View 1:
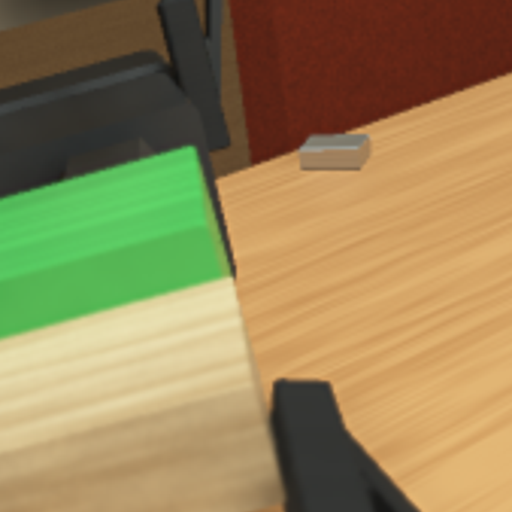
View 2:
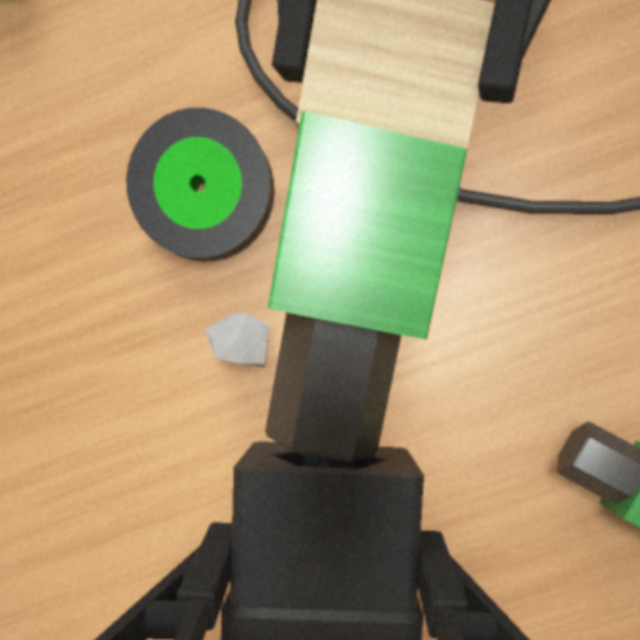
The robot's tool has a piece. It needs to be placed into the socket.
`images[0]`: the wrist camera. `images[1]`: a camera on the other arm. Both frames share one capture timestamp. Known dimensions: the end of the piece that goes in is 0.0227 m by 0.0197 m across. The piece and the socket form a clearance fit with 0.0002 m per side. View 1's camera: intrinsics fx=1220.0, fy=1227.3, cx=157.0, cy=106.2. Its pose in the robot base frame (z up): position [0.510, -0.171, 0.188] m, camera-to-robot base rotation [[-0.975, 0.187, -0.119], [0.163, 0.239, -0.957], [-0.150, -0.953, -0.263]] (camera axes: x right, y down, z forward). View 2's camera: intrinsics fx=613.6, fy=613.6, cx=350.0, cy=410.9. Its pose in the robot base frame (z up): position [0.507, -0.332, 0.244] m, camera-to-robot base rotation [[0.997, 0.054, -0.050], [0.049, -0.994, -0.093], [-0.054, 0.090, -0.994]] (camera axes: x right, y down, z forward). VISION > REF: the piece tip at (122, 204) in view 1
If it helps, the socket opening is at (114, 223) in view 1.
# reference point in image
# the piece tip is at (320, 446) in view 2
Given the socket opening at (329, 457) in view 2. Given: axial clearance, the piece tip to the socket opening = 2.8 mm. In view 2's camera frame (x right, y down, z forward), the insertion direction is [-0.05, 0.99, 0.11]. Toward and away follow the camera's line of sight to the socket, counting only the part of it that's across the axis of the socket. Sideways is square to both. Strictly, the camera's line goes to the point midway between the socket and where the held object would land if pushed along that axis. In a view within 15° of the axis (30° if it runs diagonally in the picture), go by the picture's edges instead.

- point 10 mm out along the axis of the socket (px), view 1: (122, 244)
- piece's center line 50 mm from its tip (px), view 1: (115, 336)
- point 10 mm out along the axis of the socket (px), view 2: (332, 408)
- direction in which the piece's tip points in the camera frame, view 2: [-0.19, 0.97, 0.14]
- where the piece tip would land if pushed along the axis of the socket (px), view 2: (320, 460)
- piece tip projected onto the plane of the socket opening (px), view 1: (120, 199)

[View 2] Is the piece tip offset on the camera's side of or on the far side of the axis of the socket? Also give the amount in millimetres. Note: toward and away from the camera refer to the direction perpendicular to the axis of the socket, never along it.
camera's side, 3.6 mm

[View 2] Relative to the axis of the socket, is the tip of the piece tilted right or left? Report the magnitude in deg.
left, 8°

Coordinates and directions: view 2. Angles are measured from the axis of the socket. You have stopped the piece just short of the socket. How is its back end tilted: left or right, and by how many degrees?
Right, 8°

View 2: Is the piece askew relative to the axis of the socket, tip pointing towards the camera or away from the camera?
away

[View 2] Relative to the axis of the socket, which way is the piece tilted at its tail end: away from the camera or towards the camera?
towards

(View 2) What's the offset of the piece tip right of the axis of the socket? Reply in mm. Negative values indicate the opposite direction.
-1.9

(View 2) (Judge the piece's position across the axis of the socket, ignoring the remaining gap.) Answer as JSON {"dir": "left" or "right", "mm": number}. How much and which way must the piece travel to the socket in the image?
{"dir": "right", "mm": 1.9}

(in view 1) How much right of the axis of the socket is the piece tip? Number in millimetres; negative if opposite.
2.4
